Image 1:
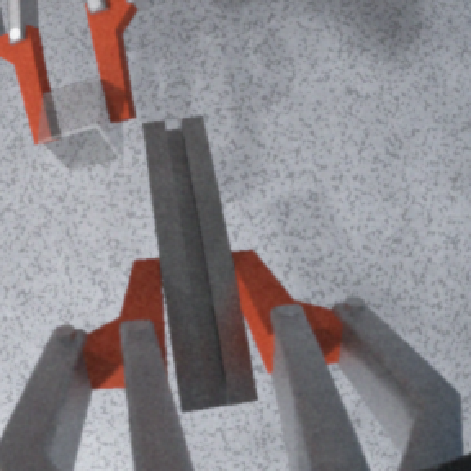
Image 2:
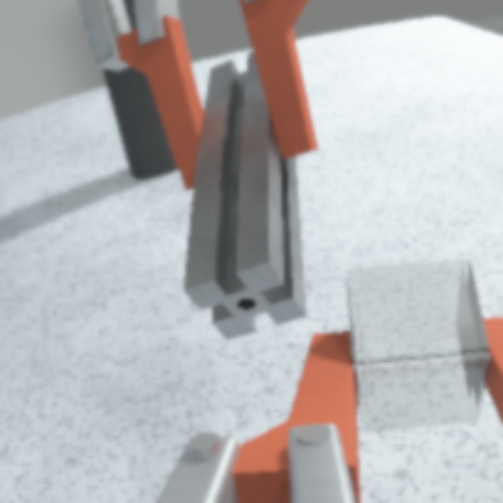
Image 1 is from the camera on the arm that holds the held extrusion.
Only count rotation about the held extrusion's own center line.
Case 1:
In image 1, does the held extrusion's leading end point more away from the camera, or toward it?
away

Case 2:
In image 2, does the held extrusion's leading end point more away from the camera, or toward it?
toward

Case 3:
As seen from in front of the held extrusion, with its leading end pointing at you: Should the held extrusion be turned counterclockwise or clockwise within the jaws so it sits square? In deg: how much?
0 deg

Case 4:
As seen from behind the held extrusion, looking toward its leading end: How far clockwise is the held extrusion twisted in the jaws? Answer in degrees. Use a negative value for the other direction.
0
